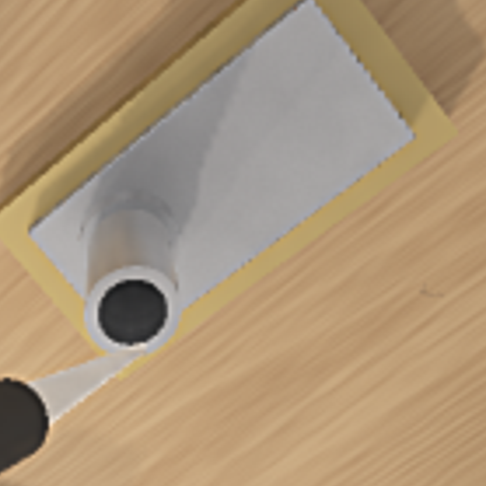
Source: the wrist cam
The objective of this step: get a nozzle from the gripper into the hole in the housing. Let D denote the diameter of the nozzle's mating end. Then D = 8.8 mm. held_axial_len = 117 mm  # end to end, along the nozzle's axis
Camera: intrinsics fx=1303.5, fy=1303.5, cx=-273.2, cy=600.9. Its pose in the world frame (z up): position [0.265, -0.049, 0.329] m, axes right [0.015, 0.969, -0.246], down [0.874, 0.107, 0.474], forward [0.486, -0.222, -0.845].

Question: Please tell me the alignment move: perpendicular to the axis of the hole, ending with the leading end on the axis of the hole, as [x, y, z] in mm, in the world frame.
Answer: [-3.1, -2.1, 0.0]

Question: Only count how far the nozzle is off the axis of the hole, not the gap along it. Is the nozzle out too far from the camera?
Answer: Yes

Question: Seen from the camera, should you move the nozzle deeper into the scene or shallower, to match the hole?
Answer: Shallower

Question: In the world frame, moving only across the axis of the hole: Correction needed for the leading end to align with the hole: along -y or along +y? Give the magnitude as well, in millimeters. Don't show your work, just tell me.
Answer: -y, 2.1 mm

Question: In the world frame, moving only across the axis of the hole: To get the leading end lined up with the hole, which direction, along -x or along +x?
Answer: -x

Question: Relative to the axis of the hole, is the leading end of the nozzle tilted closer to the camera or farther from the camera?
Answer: farther

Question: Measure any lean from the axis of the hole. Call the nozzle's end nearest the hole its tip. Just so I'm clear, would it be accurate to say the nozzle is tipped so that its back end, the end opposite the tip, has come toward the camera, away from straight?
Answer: Yes

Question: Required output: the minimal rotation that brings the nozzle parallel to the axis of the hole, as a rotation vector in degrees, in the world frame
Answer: [-26, 1, 0]

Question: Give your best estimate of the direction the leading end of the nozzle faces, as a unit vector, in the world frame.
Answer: [0.02, 0.44, -0.90]

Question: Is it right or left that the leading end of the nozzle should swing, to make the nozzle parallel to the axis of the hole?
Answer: left

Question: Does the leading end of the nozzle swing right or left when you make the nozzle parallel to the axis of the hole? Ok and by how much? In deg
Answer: left, 25°

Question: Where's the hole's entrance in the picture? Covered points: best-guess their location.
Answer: [132, 312]

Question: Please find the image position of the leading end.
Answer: [143, 347]

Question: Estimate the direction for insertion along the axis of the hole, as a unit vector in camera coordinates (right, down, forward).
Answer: [0.25, -0.47, 0.85]

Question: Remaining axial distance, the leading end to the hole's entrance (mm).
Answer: 10.9 mm

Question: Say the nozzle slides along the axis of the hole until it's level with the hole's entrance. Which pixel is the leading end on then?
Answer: [141, 329]
